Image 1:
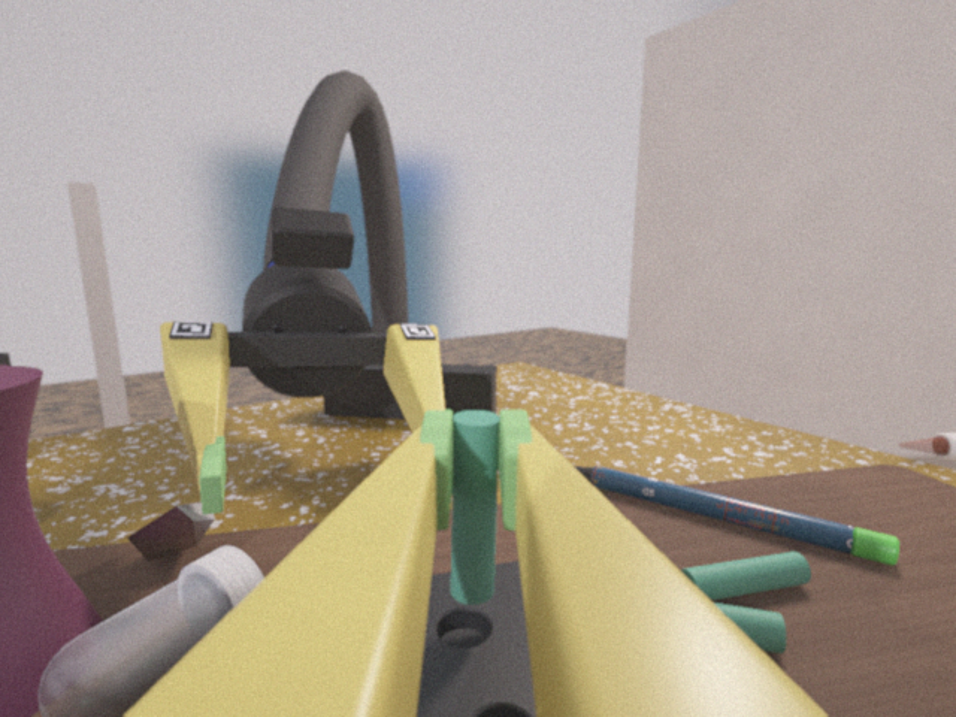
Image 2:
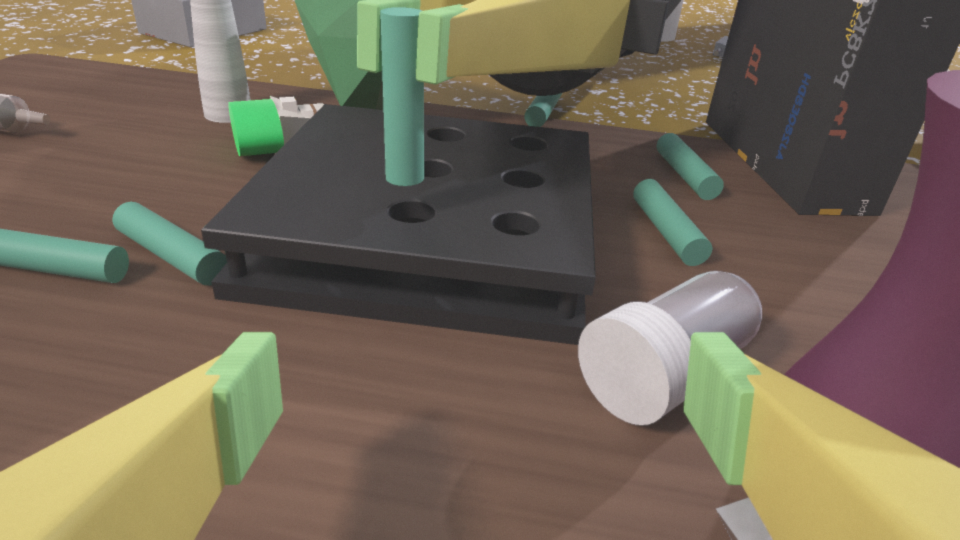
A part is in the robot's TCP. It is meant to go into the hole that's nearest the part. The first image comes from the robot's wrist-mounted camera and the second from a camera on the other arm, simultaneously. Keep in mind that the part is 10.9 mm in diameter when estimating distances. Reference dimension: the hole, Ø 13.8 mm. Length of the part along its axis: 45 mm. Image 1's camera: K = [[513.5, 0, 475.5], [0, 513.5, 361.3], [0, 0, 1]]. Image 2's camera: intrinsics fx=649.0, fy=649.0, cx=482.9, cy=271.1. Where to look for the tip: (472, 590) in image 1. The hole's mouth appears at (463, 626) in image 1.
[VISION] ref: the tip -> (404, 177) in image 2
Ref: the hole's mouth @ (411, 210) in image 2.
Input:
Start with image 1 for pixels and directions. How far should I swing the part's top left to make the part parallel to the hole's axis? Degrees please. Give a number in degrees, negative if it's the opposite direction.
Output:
1
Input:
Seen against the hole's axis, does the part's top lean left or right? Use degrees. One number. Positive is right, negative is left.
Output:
1
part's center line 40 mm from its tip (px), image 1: (476, 438)
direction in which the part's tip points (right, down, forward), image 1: [-0.02, 0.98, 0.22]
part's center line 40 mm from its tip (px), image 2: (402, 32)
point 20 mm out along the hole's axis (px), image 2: (412, 147)
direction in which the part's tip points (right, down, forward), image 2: [-0.05, 0.85, 0.53]
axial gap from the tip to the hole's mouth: 10 mm
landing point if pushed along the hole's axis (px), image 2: (404, 209)
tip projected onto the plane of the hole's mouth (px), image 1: (472, 625)
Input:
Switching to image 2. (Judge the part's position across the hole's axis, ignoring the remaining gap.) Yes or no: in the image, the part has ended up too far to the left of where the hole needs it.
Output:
Yes
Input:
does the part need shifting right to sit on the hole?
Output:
yes
